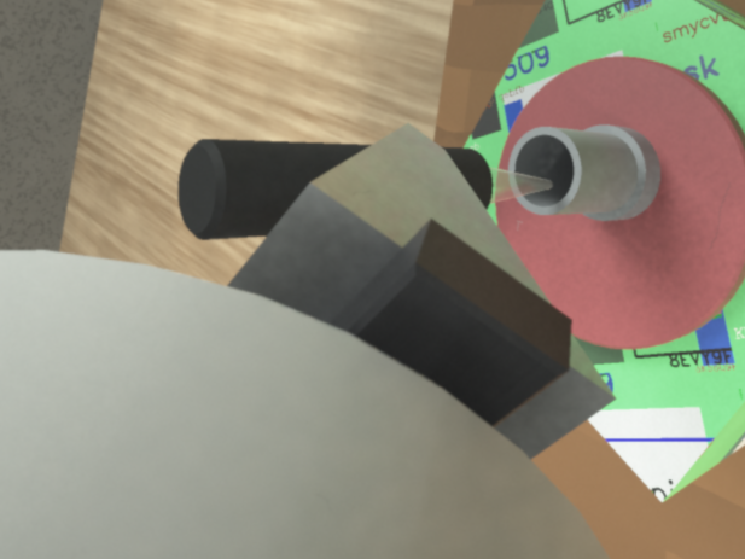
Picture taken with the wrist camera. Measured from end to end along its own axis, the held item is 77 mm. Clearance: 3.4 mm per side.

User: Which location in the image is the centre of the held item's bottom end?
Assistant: [549, 184]

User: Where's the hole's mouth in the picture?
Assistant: [543, 170]

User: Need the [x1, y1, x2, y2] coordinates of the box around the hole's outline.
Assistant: [514, 134, 574, 206]

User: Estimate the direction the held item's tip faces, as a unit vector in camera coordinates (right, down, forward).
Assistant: [0.72, 0.04, 0.69]

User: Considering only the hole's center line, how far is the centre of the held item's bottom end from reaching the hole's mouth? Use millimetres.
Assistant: 1.2 mm

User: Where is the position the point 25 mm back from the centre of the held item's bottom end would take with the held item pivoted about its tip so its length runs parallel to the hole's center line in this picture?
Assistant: [473, 183]

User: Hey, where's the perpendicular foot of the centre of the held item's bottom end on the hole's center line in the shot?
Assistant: [540, 170]

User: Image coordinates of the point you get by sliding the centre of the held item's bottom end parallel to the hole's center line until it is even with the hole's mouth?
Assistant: [552, 184]

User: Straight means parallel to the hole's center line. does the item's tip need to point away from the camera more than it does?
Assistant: yes

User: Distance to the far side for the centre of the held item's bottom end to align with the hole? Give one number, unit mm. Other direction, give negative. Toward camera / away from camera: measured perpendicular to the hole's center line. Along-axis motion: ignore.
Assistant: 2.4

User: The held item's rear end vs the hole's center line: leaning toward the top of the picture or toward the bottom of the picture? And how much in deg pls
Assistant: down, 1°

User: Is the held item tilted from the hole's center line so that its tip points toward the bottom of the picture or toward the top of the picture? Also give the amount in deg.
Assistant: up, 1°

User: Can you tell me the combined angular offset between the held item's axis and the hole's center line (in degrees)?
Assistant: 6°
